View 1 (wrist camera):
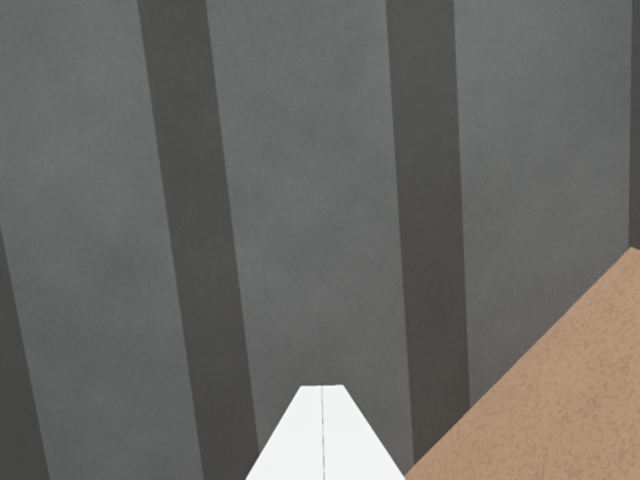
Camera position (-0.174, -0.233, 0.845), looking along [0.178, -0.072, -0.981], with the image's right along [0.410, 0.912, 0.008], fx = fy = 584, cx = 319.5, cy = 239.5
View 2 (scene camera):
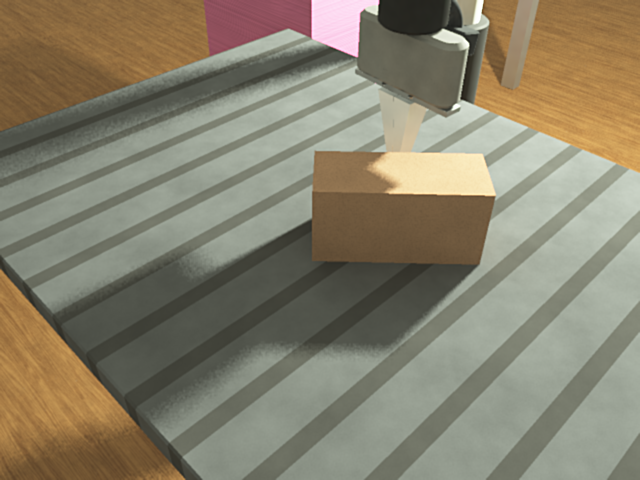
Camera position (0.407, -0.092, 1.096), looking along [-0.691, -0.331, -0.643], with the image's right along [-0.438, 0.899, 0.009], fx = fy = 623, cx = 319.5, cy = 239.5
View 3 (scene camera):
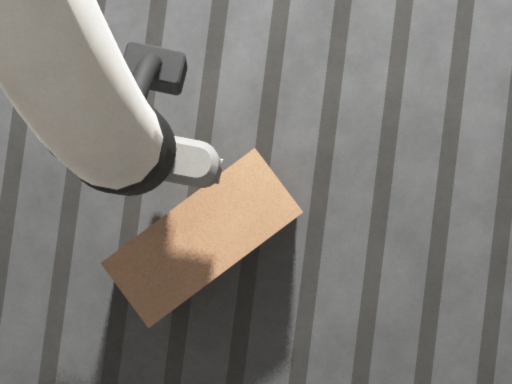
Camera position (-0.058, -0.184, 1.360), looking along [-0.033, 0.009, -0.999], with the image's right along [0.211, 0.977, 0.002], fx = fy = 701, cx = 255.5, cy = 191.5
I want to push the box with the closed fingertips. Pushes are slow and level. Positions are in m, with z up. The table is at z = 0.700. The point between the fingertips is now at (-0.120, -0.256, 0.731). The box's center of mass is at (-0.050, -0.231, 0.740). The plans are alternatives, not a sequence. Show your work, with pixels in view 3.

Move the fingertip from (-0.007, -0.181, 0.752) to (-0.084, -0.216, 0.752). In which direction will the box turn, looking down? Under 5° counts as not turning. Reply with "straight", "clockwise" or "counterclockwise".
Center of mass: (205, 236)
Path: (271, 273) to (213, 195)
Looking along the push, its line passes 0.028 m right of the center of mass.
Pushing on the right turns it counterclockwise.
Answer: counterclockwise

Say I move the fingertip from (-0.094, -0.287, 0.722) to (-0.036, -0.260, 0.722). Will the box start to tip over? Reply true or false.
Center of mass: (205, 236)
Path: (136, 201) to (178, 258)
The push is 0.022 m up, and the edge of the base is 0.038 m past the center of mass.
Tipping takes table friction over about 1.7, and most tables have less.
Answer: false

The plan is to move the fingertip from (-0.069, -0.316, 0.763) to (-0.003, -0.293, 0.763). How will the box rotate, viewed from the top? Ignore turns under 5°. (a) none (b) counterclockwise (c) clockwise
Center of mass: (205, 236)
Path: (100, 236) to (142, 307)
Looking along the push, its line passes 0.075 m right of the center of mass.
Pushing on the right turns it counterclockwise.
Answer: b

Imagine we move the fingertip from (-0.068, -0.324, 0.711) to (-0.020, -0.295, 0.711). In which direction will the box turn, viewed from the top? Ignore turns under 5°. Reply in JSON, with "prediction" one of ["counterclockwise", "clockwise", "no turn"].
Center of mass: (205, 236)
Path: (104, 238) to (145, 282)
Looking along the push, its line passes 0.071 m right of the center of mass.
Pushing on the right turns it counterclockwise.
Answer: {"prediction": "counterclockwise"}
